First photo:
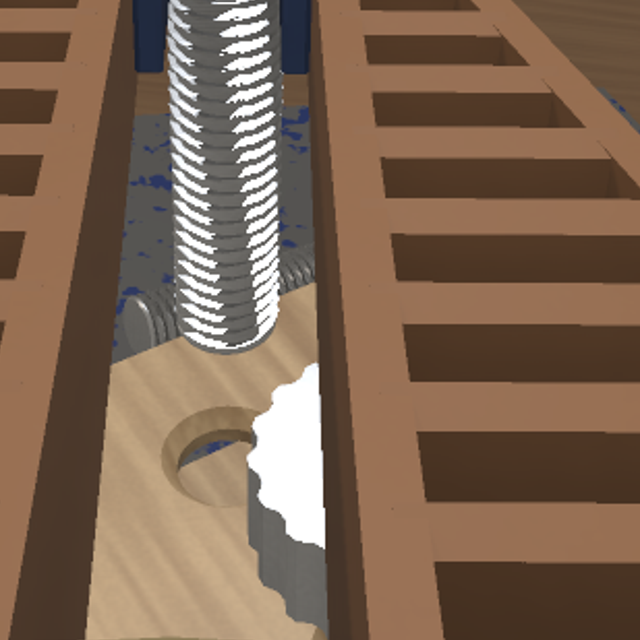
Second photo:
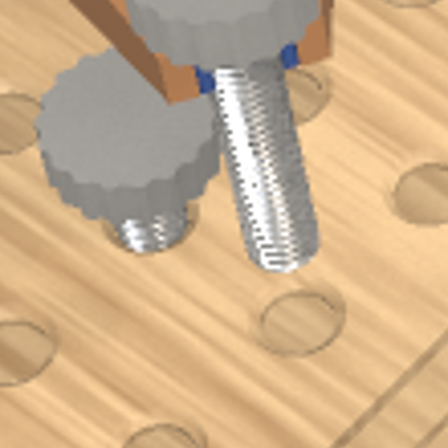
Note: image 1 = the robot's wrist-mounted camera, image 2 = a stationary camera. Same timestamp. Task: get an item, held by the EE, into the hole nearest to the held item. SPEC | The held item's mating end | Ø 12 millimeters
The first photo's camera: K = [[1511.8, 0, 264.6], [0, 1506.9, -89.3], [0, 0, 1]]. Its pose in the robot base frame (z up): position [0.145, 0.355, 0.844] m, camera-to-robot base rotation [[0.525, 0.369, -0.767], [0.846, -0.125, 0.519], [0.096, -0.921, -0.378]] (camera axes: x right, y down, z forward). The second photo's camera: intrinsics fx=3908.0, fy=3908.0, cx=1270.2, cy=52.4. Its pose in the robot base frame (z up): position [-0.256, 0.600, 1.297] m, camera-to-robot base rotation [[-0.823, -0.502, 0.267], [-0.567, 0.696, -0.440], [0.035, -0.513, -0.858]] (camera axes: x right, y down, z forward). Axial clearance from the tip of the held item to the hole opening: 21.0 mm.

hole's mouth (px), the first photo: [227, 454]
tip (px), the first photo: [226, 318]
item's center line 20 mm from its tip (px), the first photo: [226, 185]
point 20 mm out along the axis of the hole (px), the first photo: [226, 325]
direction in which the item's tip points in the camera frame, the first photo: [-0.01, 0.86, 0.51]
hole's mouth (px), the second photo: [297, 315]
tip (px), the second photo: [283, 245]
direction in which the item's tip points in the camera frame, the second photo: [-0.05, 0.65, 0.76]
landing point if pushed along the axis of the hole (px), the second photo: [297, 315]
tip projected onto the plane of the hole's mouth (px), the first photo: [228, 455]
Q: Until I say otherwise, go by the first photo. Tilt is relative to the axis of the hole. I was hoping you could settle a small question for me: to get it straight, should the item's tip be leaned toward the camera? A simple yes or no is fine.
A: Yes
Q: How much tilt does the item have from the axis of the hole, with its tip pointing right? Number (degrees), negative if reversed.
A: 0
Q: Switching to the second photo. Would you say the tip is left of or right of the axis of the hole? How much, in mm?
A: 0 mm
